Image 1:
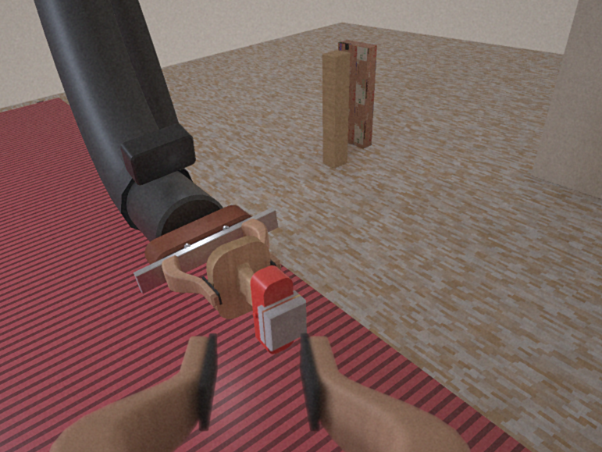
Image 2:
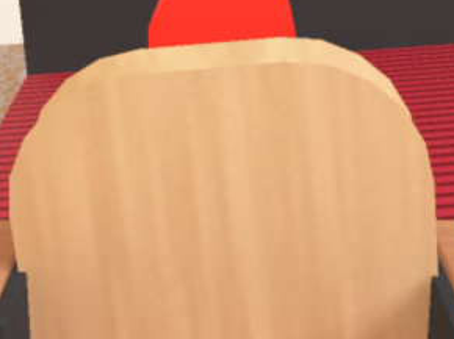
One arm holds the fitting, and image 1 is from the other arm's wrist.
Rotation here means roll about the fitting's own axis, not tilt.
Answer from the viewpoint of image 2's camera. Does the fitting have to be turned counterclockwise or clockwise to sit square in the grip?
clockwise
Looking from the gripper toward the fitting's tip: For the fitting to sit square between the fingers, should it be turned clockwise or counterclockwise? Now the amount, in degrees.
5.4° clockwise
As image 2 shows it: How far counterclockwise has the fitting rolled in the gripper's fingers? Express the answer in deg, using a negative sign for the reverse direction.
+5.4
